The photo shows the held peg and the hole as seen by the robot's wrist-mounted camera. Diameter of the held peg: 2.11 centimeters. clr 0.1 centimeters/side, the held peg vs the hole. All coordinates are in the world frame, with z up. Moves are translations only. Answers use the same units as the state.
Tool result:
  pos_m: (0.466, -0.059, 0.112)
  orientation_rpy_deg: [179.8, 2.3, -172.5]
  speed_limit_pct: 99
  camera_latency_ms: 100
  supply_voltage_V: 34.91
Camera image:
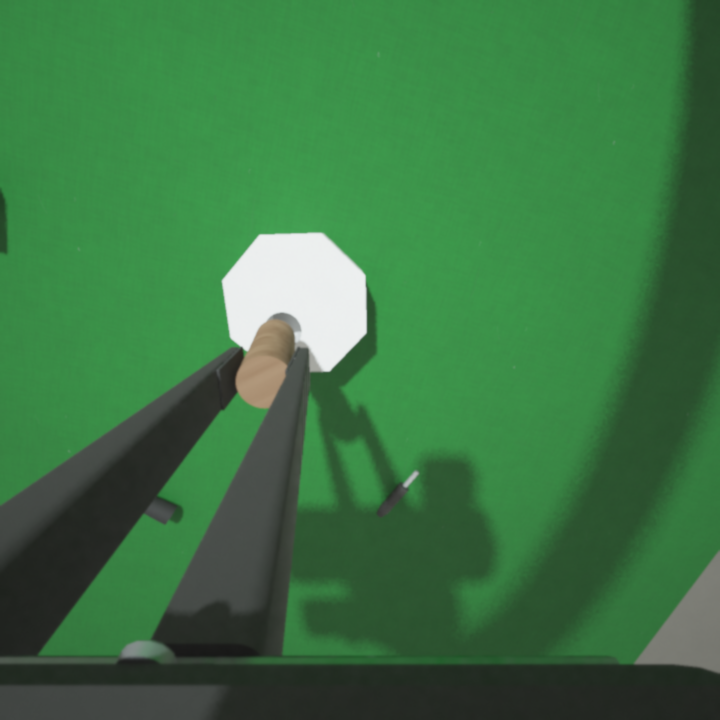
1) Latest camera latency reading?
100 ms

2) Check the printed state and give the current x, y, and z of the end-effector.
(0.466, -0.059, 0.112)
